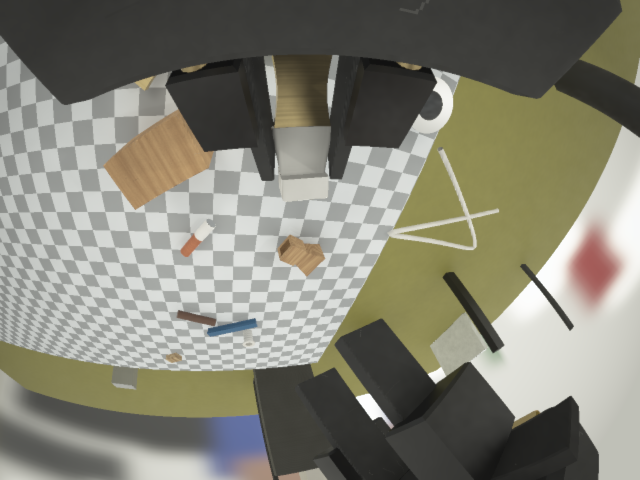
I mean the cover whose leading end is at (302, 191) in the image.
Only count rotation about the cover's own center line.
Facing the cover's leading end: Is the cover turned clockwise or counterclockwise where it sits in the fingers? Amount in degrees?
clockwise, 10°
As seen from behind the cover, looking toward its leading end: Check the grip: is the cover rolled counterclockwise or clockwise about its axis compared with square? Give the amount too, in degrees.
counterclockwise, 10°
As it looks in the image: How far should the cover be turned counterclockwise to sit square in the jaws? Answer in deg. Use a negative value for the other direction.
-10
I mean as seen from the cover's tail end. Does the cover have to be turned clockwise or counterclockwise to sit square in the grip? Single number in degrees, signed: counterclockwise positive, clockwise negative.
-10
